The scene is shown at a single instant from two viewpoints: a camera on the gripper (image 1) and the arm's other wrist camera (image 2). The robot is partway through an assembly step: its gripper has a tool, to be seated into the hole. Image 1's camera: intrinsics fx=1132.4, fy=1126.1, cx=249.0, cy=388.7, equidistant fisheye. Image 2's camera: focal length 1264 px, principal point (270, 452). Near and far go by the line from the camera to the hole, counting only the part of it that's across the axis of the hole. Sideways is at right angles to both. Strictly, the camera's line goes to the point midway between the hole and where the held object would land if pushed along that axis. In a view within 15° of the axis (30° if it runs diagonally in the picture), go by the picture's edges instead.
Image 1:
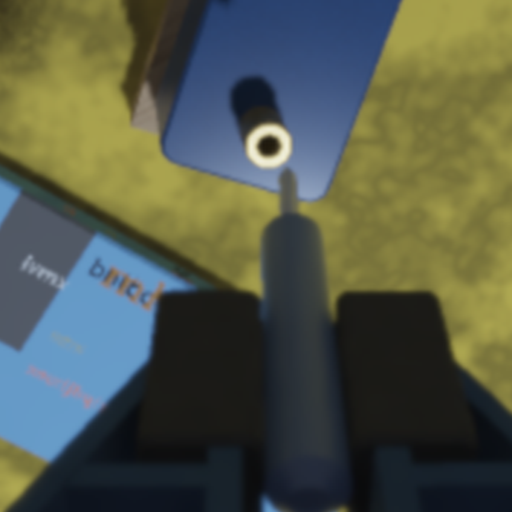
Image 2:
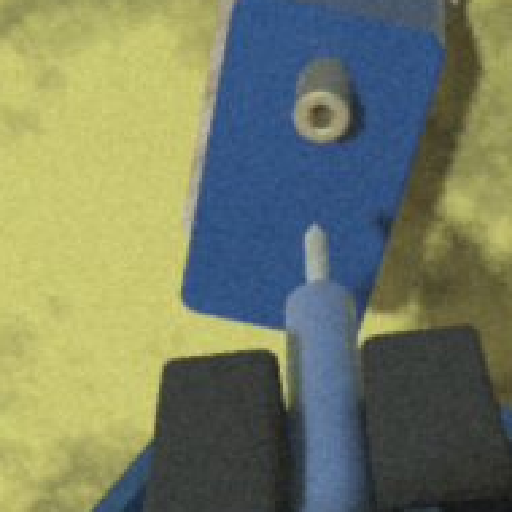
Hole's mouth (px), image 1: (269, 146)
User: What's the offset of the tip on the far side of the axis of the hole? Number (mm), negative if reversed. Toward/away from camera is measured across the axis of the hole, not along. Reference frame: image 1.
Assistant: -2.6
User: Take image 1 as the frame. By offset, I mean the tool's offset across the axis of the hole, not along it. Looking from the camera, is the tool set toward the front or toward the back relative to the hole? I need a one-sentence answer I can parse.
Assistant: It is set toward the front.
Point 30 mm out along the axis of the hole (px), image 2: (300, 272)
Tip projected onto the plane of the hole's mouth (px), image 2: (324, 141)
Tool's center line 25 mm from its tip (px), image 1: (294, 275)
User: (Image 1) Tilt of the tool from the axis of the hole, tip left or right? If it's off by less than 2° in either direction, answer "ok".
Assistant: Right
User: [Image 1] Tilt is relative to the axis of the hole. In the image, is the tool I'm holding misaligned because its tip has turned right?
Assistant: Yes
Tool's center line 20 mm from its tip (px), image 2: (320, 322)
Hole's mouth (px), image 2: (320, 118)
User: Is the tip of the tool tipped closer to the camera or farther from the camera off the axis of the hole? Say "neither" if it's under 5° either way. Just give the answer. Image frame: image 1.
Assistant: neither
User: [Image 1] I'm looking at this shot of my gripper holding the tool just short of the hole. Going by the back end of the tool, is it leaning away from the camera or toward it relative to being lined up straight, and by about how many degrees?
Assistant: Away from the camera, 3°
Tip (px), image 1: (286, 167)
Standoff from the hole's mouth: 17.4 mm
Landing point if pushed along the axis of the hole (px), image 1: (268, 125)
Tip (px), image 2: (314, 225)
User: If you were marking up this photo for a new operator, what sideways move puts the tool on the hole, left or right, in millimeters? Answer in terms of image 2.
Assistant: Left, 0.7 mm
